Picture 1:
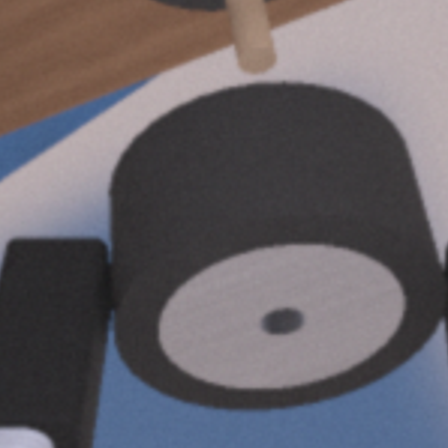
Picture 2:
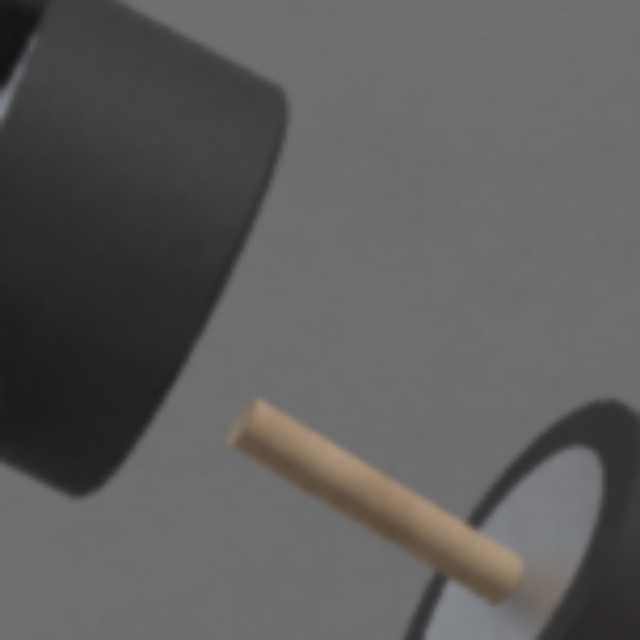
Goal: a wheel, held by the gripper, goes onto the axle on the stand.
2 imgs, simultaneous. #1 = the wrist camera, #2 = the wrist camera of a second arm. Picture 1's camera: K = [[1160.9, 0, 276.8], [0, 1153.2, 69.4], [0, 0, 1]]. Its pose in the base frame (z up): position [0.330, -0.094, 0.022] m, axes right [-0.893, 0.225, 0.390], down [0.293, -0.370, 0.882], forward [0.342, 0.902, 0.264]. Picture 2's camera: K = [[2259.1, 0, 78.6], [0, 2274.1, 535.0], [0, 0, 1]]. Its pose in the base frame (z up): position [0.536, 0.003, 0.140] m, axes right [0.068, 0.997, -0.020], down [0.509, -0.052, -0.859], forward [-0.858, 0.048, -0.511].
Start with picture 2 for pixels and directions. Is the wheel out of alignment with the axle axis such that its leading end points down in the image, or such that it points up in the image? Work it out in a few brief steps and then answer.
Leading end at [183, 298]
10 mm back along its center line: [65, 238]
If it were straight, that would be at [71, 229]
The difference has a component of 10.2 px down in the image
At about 13.5 px/mm, that's 10.2 / 13.5 = 0.8 mm
Its rear end leans asin(0.8 / 10) = 5° that way, so its leading end points up in the image
Final answer: Up
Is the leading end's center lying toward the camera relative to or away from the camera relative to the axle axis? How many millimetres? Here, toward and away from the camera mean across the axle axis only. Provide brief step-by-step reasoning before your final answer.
Picture 2: leading end at [183, 298], axle at [242, 421]
Picture 1: leading end at [261, 185], axle at [257, 60]
Let g be the gap along the axis, d the offset away from picture 2's camera, and s the offset downward in picture 2
s ≈ -5.7 mm
In picture 2 it looks 8.5 mm out along the axis: 0.98 g + 0.21 d = 8.5
In picture 1 it looks -2.5 mm across the axis (right is positive): 0.78 d - 0.62 s = -2.5
Solving: g = 10.3 mm, d = -7.7 mm
Final answer: Toward, 7.7 mm
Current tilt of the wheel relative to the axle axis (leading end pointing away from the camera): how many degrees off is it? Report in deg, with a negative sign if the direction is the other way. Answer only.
-2
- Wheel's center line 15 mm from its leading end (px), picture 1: [278, 293]
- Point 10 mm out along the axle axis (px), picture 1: [271, 127]
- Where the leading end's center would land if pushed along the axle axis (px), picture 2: [298, 369]
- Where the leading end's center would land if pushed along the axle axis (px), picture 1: [247, 115]
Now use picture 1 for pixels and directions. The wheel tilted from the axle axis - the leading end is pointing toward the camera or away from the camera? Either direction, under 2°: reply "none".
Away
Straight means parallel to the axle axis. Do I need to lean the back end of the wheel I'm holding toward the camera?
No.
